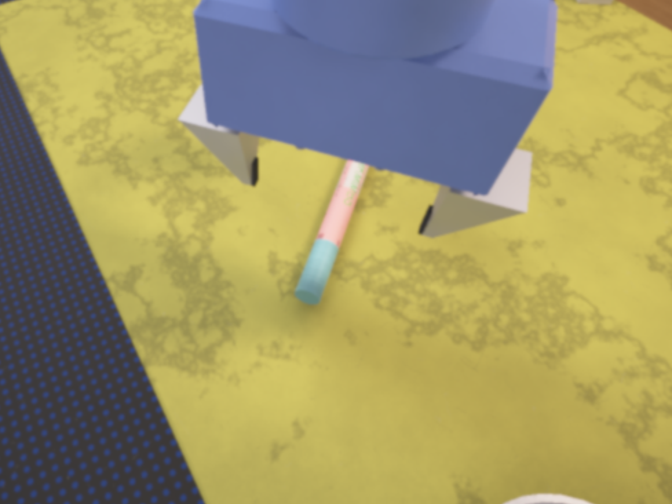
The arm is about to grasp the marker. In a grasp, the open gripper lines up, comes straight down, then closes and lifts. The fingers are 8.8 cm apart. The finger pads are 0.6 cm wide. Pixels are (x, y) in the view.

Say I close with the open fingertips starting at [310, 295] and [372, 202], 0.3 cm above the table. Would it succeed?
No.
